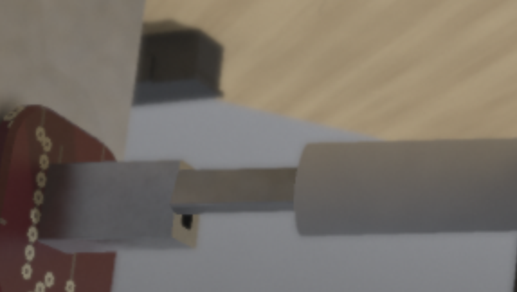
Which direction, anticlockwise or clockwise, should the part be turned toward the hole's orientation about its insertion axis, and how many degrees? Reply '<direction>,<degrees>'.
anticlockwise,18
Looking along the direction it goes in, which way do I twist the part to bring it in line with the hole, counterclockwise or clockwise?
Twist it 18° counterclockwise.
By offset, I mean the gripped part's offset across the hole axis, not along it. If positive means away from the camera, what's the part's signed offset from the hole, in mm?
-3.1 mm
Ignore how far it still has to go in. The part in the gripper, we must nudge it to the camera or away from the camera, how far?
Away from the camera, 3.1 mm.
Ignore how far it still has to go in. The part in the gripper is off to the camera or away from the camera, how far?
To the camera, 3.1 mm.
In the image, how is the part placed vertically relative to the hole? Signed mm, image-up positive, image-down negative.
+1.5 mm
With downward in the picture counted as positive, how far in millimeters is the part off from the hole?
-1.5 mm
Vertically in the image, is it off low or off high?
High
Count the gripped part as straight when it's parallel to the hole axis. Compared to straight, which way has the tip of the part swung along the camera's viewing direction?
Toward the camera
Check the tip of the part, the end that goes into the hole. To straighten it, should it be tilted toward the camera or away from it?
Away from it
